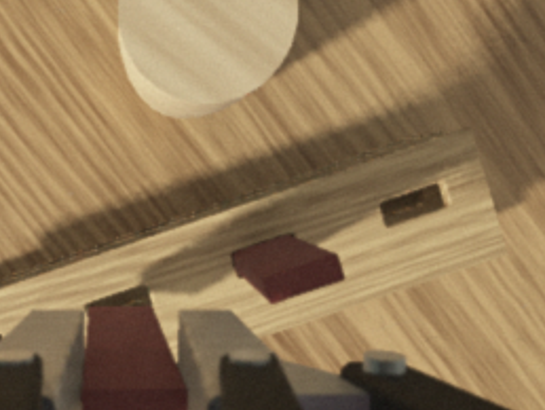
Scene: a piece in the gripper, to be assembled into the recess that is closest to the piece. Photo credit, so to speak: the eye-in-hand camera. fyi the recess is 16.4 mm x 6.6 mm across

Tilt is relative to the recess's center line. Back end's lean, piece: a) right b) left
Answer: a

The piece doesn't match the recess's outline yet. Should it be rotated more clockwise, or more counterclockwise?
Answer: It should be rotated more counterclockwise.

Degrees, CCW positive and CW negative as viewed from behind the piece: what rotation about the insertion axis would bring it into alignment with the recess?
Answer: 19°

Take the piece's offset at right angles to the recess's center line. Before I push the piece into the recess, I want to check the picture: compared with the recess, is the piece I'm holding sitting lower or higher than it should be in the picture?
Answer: lower

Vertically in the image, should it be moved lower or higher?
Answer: Higher
